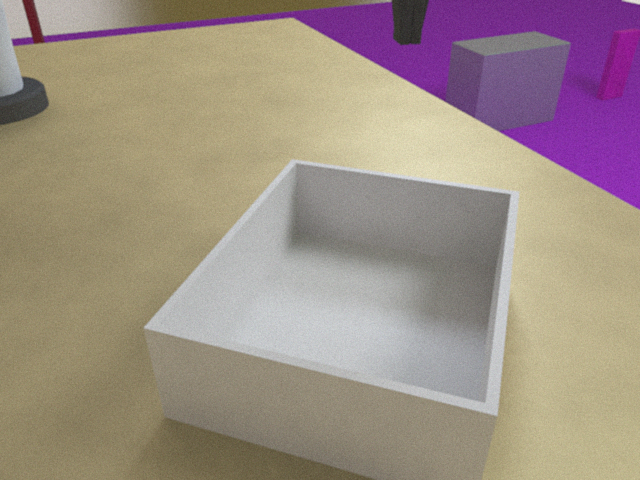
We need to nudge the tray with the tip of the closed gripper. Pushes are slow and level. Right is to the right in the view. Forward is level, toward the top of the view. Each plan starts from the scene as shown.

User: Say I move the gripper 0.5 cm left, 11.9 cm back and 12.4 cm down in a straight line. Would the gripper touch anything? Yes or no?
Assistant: Yes

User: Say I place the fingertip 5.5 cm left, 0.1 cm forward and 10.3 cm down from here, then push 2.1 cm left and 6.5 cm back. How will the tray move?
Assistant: It slides, and turns counterclockwise by about 20° (seen from above).

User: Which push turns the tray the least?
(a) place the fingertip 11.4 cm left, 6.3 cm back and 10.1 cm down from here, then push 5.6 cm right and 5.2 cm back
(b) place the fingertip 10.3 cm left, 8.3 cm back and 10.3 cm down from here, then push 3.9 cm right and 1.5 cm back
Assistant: (b)
